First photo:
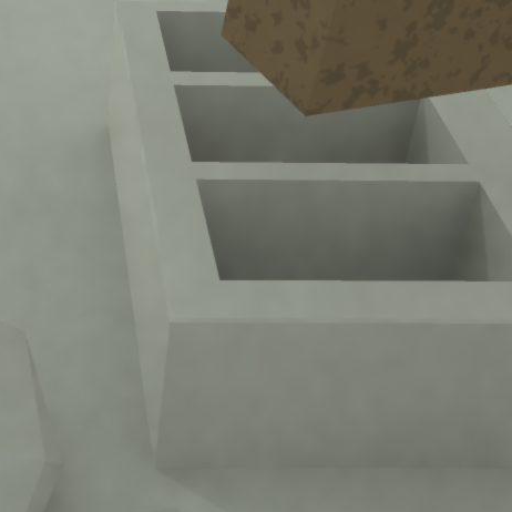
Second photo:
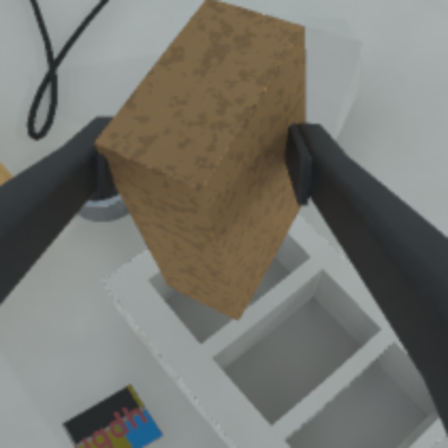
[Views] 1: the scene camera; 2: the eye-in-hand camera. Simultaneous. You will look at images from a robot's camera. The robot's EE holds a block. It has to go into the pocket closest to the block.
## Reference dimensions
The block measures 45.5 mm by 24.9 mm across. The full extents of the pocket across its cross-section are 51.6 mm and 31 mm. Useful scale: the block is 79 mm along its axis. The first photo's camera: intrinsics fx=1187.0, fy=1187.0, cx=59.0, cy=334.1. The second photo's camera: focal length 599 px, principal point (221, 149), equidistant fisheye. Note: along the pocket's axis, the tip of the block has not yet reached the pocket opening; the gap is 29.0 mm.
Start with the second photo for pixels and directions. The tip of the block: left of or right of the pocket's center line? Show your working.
Leading end at (238, 243), pocket at (230, 269)
Gap along the axis ≈ 29.0 mm
Pushed straight in, it lands at (238, 276)
Its miss has a component of 8.0 px right
Scale that way ≈ 2.78 px/mm
Offset = 8.0 / 2.78 = 2.9 mm
=> right
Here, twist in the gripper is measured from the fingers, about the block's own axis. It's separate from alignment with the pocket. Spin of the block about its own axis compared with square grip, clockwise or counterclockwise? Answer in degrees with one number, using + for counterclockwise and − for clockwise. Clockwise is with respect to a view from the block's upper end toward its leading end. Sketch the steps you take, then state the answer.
Across its leading end, its midline runs from (204, 227) to (273, 258)
Square in the fingers, that would run from (199, 244) to (277, 242)
So it's rolled about 28° clockwise
=> -28
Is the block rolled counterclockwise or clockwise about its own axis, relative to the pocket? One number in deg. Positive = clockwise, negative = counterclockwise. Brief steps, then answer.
Across its leading end, its midline runs from (204, 227) to (273, 258)
Matched to the pocket, that would run from (213, 217) to (264, 270)
So it's rolled about 22° counterclockwise
=> -22
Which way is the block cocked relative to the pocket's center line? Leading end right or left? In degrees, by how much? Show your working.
Leading end at (238, 243)
50 mm back along its center line: (220, 157)
If it were straight, that would be at (238, 156)
The difference has a component of 18.4 px left
At about 4.1 px/mm, that's 18.4 / 4.1 = 4.5 mm
Its upper end leans asin(4.5 / 50) = 5° that way, so its leading end points right
=> right, 5°
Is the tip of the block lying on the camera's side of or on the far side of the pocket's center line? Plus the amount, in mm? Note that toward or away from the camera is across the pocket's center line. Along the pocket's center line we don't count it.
camera's side, 3.1 mm
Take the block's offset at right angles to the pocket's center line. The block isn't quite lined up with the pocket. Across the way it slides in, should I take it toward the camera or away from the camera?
away
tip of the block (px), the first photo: (383, 58)
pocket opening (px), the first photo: (357, 227)
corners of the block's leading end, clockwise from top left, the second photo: (237, 173), (304, 200), (238, 321), (168, 286)
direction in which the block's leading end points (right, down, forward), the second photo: [0.11, 0.55, 0.83]
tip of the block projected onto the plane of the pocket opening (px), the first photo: (350, 214)
